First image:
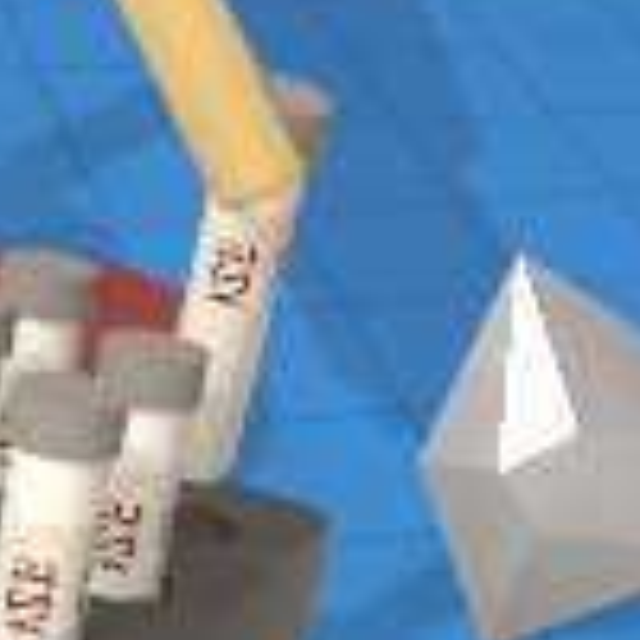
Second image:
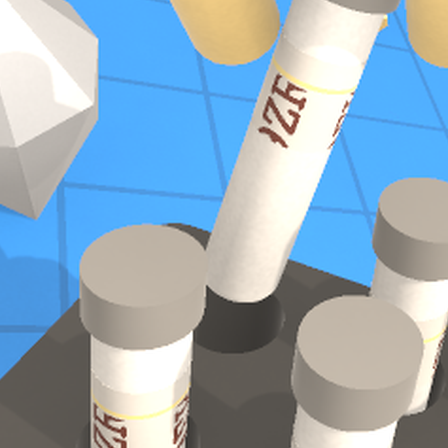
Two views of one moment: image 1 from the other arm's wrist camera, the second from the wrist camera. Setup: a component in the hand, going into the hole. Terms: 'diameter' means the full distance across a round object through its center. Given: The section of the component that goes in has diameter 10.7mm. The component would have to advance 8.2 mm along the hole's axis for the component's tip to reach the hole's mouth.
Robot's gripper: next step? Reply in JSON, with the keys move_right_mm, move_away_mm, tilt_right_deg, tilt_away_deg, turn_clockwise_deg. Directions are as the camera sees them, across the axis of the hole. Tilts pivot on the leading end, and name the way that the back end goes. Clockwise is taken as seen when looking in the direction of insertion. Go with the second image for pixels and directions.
{"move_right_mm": -0.1, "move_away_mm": 1.2, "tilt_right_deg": -12, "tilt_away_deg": -2, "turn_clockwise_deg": 0}
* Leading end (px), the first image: (190, 461)
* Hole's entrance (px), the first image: (188, 523)
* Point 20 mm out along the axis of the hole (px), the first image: (215, 374)
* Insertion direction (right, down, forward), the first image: [-0.19, 0.96, 0.22]
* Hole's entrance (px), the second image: (233, 315)
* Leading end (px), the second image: (238, 277)
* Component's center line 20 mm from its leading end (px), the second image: (282, 159)
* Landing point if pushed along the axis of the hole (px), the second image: (233, 321)
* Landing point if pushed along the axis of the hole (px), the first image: (179, 522)

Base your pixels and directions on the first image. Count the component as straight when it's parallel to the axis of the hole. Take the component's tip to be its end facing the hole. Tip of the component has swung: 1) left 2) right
1

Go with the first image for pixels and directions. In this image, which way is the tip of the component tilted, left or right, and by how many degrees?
Left, 3 degrees

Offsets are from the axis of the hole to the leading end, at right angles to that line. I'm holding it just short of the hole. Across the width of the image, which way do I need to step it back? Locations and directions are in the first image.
To the right.
